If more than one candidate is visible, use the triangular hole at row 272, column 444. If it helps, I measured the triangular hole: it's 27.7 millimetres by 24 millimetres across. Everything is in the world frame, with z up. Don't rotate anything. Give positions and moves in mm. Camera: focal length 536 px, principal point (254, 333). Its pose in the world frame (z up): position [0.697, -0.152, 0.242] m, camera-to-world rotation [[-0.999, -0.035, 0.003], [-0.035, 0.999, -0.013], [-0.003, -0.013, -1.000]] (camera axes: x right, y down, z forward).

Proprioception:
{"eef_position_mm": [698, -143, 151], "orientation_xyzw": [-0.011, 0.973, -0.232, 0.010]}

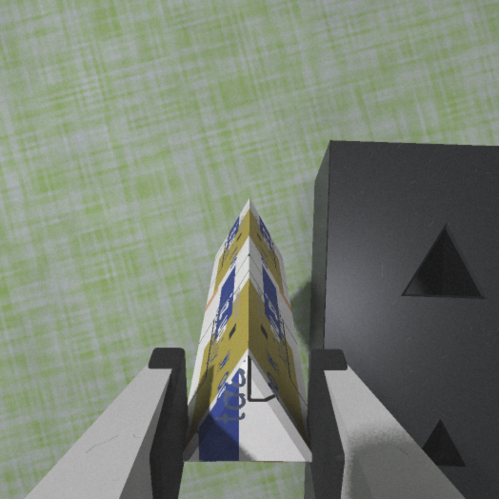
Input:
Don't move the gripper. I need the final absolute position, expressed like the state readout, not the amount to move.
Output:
[698, -143, 151]
